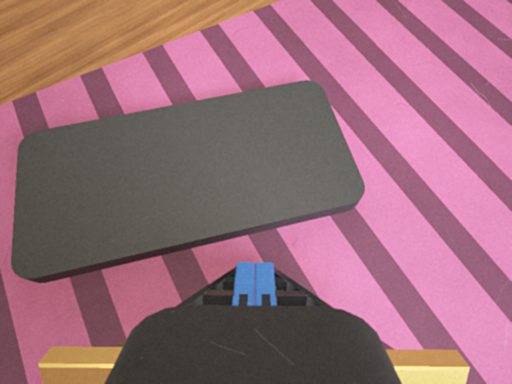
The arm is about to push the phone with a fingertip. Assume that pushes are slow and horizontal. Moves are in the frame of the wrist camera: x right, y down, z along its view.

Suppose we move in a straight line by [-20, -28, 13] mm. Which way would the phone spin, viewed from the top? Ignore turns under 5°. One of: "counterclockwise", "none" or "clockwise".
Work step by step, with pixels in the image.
The push goes from [254, 273] to [207, 199].
In the image, it goes mostly up.
The center of mass is at [188, 170].
The push's line passes through the center of mass.
Pushing up, through the center of mass, slides it with almost no turn.
Answer: none
